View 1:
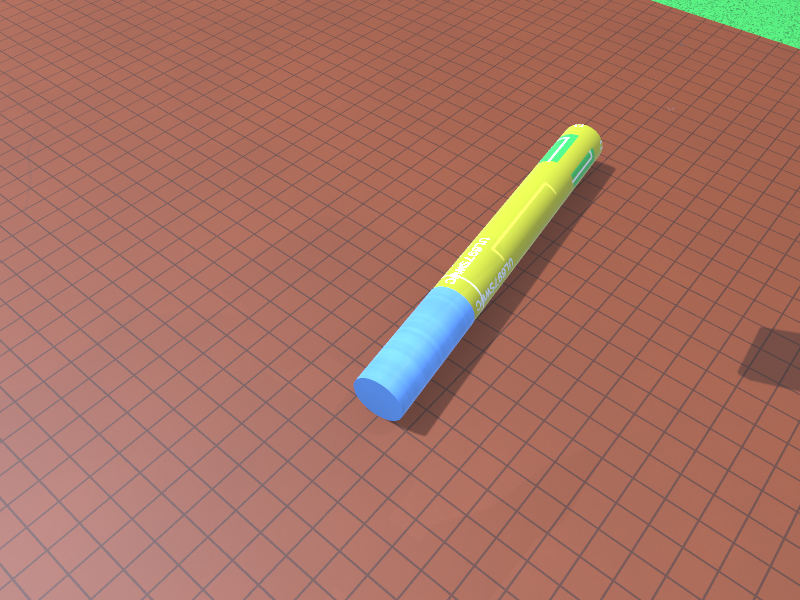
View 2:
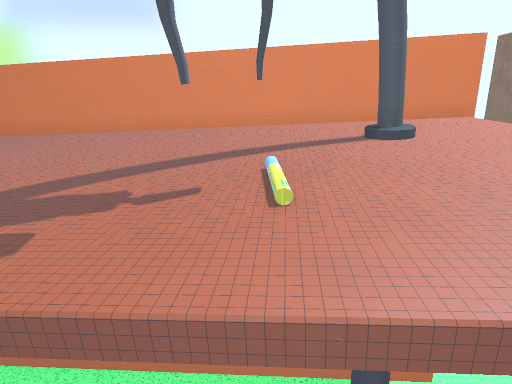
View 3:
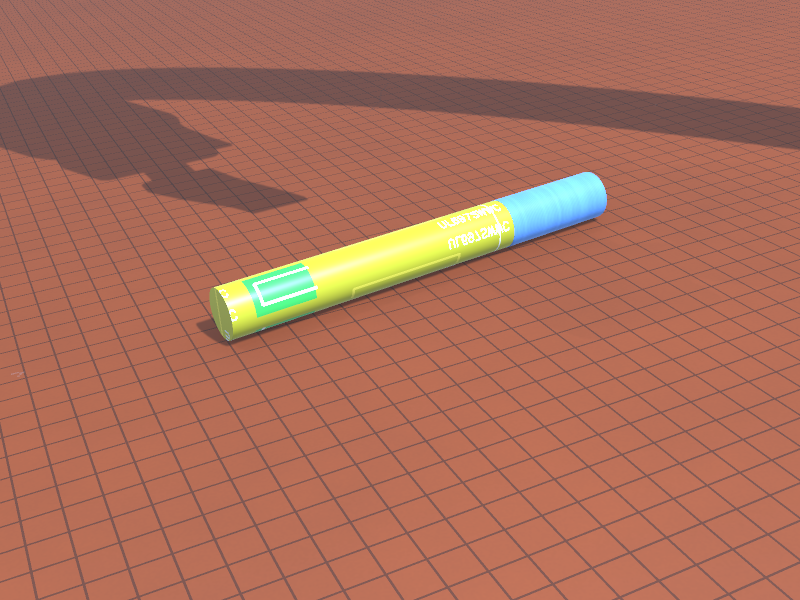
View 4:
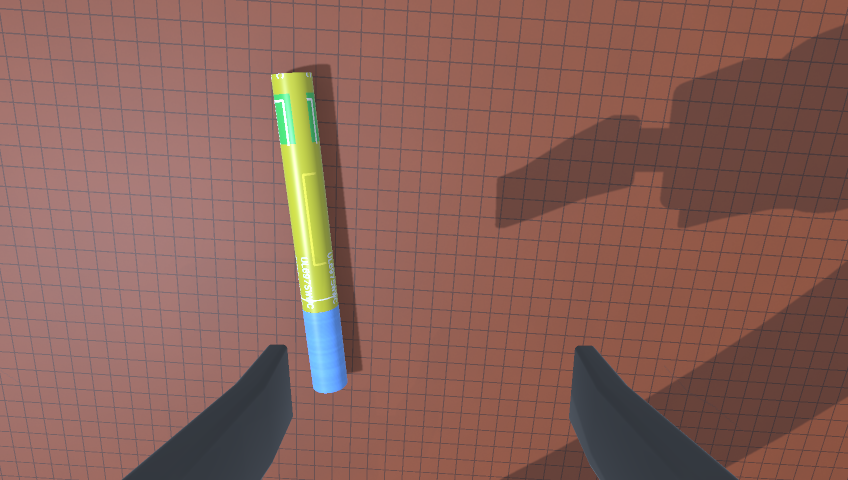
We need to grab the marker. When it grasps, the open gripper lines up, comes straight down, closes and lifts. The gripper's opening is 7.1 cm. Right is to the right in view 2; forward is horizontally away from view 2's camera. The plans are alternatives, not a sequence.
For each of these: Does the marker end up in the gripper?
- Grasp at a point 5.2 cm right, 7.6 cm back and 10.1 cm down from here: Yes.
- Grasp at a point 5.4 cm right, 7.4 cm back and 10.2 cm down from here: Yes.
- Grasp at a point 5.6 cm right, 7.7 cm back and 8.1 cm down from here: No.
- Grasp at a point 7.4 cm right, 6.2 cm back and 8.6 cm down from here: No.
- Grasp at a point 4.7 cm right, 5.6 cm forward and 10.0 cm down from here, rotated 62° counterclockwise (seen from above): No.
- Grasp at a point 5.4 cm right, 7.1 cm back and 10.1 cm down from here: Yes.
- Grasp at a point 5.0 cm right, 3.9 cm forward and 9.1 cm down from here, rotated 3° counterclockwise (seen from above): No.
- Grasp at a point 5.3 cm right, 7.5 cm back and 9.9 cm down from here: Yes.
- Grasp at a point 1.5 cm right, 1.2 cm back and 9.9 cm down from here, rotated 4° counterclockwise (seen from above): No.
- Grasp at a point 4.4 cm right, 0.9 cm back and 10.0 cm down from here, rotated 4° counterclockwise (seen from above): Yes.
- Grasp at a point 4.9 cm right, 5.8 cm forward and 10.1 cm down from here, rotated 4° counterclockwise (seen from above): Yes.
